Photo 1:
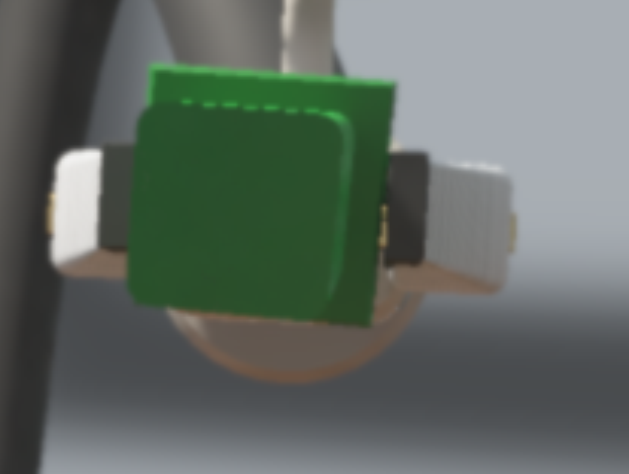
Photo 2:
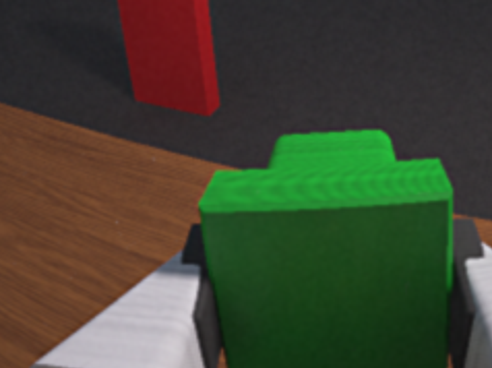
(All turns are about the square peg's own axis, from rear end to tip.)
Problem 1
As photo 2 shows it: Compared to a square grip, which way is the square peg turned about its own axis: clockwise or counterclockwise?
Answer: Counterclockwise

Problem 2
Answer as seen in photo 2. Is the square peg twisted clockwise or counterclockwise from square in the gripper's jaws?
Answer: Counterclockwise

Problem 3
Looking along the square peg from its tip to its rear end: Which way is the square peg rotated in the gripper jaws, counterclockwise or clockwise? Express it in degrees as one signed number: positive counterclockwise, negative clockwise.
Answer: -2.6

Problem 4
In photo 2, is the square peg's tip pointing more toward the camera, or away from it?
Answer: Away

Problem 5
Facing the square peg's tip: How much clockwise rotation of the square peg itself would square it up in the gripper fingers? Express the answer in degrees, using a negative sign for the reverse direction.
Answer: -2.6
